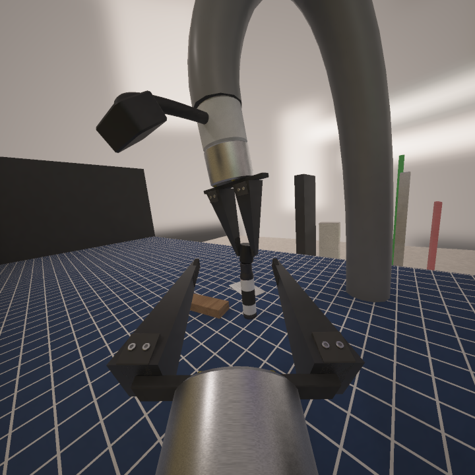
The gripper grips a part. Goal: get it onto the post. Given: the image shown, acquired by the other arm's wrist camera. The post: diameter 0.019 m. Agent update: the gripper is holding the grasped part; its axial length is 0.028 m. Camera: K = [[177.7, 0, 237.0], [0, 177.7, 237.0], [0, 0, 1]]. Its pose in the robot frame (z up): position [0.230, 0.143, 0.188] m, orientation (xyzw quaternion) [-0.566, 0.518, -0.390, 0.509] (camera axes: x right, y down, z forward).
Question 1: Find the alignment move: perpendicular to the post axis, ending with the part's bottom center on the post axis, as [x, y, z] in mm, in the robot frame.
[-1.8, 0.9, 0.0]
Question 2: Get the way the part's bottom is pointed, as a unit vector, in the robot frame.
[-0.02, 0.14, -0.99]
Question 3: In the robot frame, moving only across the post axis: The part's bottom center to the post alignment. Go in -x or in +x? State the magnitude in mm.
Can't tell exactly from this view: somewhere between 13.0 mm -x and 7.0 mm +x. A closer look or another angle would help.
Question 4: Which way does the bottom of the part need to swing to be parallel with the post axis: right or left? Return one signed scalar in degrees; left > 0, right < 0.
-8.1
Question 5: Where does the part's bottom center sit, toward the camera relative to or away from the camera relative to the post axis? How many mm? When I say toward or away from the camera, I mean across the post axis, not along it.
Unclear from this view: somewhere between 7.0 mm toward and 15.0 mm away. A closer look or another angle would help.
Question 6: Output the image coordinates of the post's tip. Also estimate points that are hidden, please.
[245, 262]
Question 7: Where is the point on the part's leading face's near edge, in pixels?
[246, 263]
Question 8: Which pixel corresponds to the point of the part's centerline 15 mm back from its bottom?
[246, 252]
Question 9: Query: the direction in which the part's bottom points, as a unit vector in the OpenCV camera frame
[-0.06, 0.98, 0.18]
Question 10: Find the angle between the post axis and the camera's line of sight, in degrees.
71.6
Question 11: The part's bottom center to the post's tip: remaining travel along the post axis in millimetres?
1.7 mm
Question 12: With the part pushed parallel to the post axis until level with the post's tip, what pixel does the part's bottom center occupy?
[246, 262]
